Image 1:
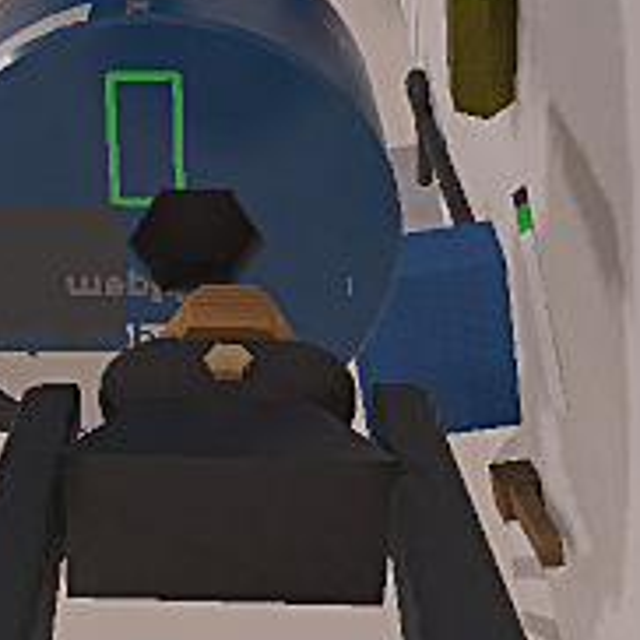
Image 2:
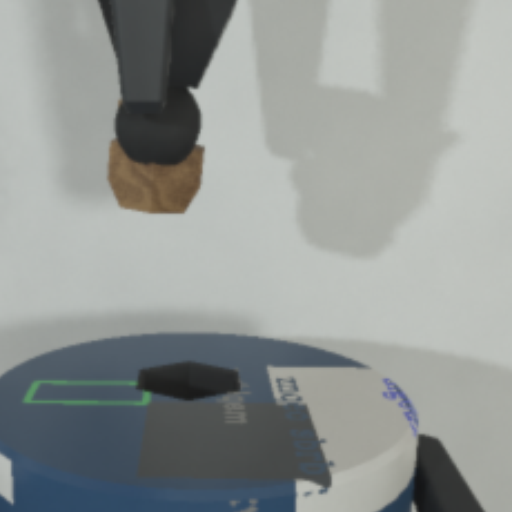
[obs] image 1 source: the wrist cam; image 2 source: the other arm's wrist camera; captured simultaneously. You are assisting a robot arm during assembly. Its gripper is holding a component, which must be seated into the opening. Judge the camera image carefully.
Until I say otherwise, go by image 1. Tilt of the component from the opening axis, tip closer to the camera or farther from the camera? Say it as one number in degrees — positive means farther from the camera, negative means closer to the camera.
-5

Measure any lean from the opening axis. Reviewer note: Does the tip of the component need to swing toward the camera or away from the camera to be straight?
The tip needs to swing 5° away from the camera.
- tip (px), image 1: (228, 319)
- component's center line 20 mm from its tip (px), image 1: (227, 432)
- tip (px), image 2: (153, 207)
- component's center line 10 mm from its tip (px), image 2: (158, 150)
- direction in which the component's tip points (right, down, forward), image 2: [-0.09, 0.96, 0.25]

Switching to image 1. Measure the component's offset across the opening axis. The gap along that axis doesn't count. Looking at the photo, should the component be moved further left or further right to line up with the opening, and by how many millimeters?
Further left, 4 mm

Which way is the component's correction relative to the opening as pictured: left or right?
Left
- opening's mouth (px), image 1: (196, 242)
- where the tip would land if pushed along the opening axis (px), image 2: (153, 370)
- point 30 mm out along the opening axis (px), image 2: (189, 210)
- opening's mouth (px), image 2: (188, 379)

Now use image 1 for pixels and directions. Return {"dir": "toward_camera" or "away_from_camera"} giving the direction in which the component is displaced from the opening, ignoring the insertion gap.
{"dir": "toward_camera"}
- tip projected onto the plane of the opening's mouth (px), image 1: (227, 204)

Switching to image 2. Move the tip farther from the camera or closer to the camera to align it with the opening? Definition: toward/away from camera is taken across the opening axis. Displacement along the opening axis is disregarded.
closer

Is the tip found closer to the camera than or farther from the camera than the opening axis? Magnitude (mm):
5 mm farther
